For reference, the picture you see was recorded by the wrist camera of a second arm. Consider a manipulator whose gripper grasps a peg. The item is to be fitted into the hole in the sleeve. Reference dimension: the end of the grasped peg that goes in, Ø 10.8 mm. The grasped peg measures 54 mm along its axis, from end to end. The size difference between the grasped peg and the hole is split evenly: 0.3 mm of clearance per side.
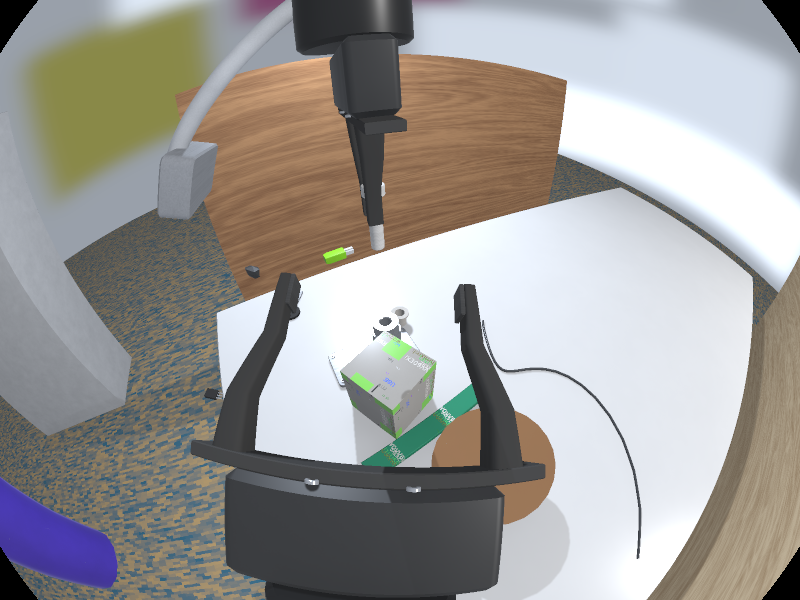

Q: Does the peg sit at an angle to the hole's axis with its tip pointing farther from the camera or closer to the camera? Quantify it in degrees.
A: 0 deg

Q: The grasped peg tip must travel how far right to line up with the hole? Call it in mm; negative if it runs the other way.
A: 0

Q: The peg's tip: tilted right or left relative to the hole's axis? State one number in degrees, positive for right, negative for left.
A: 0
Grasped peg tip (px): [378, 247]
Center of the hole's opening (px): [385, 321]
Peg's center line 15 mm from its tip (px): [376, 231]
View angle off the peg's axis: 58 deg
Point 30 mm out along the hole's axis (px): [383, 298]
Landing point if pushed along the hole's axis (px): [385, 321]
